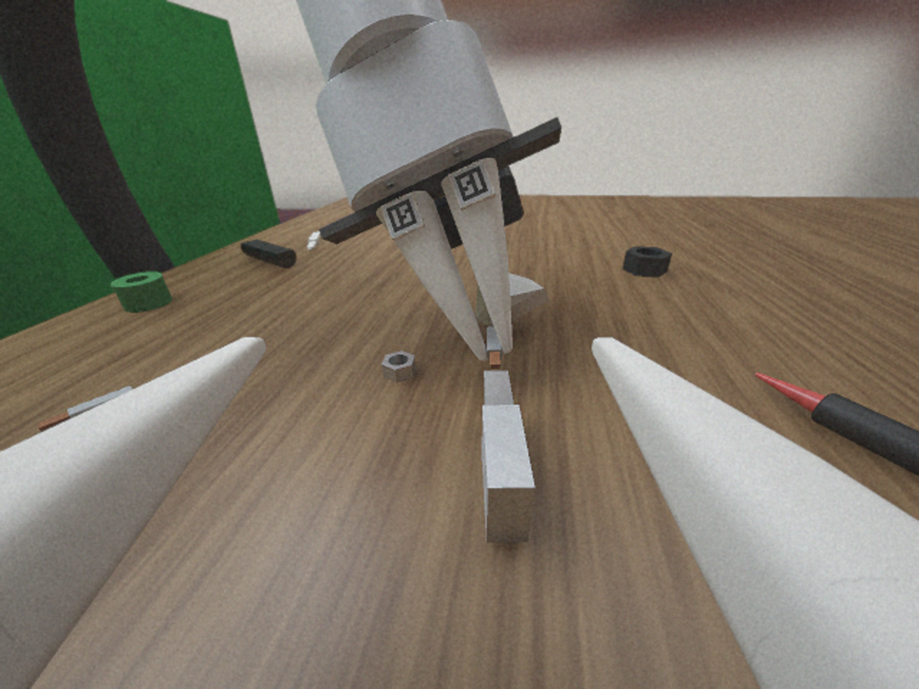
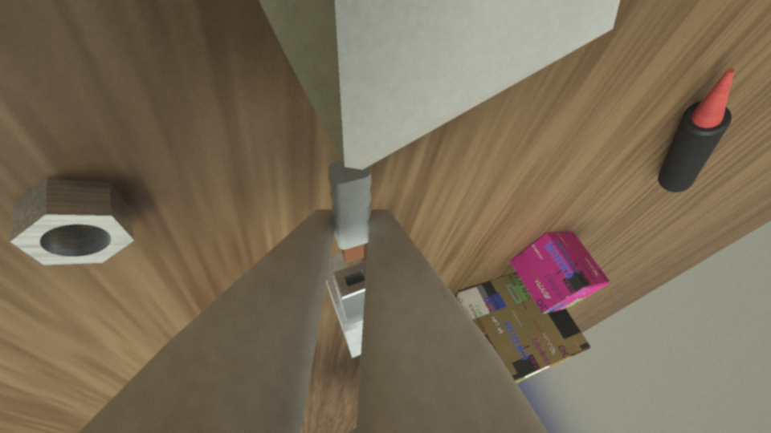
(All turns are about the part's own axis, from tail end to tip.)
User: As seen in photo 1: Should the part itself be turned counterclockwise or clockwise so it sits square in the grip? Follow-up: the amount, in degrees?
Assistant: counterclockwise, 20°
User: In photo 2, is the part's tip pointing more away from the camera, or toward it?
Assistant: away
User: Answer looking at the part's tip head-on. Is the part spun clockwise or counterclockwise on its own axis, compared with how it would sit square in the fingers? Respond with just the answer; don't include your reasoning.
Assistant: clockwise
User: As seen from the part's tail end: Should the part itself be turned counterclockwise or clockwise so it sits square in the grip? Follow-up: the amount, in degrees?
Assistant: clockwise, 20°
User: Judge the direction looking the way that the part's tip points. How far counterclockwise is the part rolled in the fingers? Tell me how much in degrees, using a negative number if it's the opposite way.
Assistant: 20
